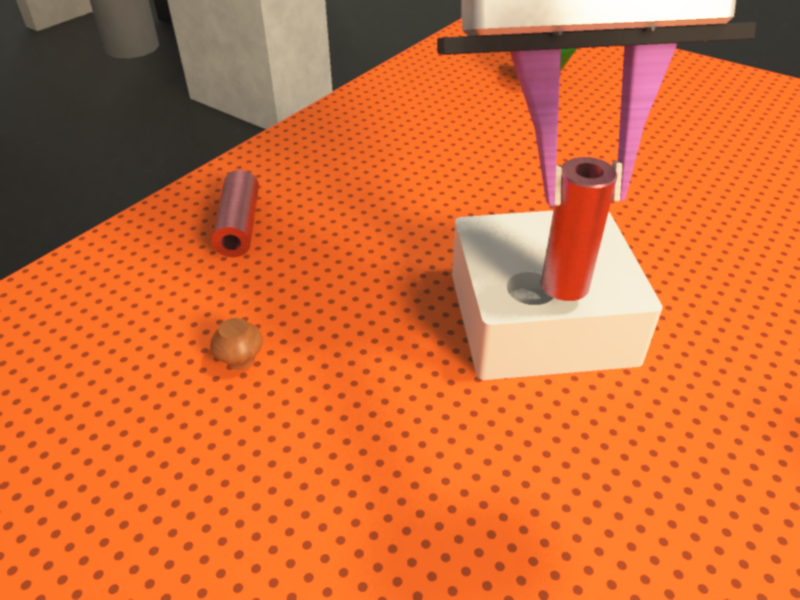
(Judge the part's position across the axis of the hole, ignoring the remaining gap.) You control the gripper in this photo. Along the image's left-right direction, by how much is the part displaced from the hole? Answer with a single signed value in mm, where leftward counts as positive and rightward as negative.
-15 mm
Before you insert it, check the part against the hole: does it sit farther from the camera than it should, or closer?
Closer
